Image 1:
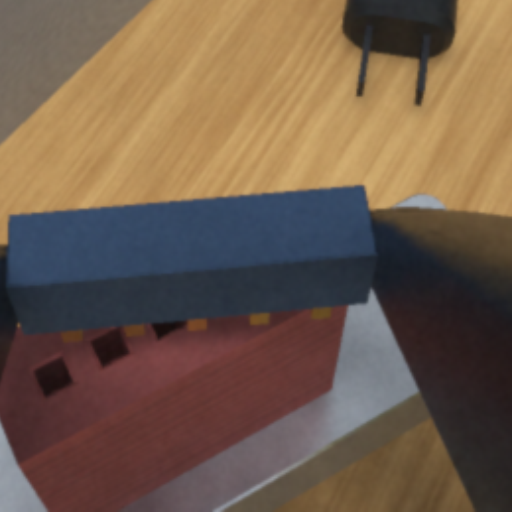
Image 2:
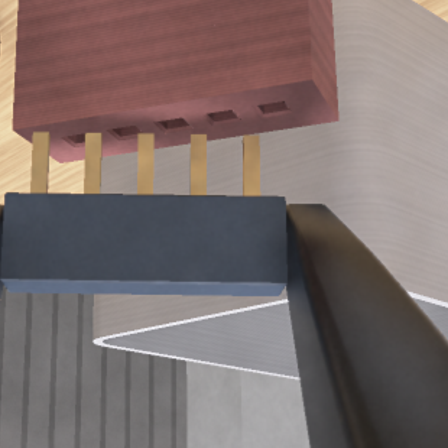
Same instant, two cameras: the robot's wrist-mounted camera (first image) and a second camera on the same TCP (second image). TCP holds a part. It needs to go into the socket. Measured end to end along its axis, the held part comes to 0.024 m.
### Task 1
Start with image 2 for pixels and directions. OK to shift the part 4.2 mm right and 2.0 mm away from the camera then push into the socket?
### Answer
No. Swing the part's rear end 2° towards the camera, pivoting on its leading end. Roll it 23° counterclockwise, as seen from its rear end. Then make that move, and guide it straight in.
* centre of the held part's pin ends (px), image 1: (197, 321)
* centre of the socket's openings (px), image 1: (164, 317)
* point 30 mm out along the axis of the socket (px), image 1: (147, 214)
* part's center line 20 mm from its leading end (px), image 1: (192, 249)
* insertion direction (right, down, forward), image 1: [0.01, 0.59, 0.81]
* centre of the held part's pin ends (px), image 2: (146, 136)
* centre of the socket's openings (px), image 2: (173, 125)
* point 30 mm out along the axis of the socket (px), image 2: (174, 315)
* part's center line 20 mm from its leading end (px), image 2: (144, 264)
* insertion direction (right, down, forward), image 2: [0.00, -0.95, 0.31]
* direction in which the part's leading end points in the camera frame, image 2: [0.01, -0.96, 0.27]
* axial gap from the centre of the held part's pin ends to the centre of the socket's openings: 2.5 mm
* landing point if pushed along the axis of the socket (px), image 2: (146, 120)
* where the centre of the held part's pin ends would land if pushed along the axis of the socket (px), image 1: (197, 328)
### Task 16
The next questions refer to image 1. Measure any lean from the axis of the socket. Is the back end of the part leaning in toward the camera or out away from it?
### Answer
away
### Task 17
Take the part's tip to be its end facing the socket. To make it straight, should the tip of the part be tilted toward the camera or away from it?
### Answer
The tip should be tilted 2° away from the camera.
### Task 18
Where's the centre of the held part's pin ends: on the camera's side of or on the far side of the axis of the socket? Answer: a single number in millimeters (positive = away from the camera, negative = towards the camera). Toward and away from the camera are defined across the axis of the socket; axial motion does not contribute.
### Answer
-2.2
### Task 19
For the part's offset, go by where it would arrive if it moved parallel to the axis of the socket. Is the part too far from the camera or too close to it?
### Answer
Too close to the camera, by 2.2 mm.
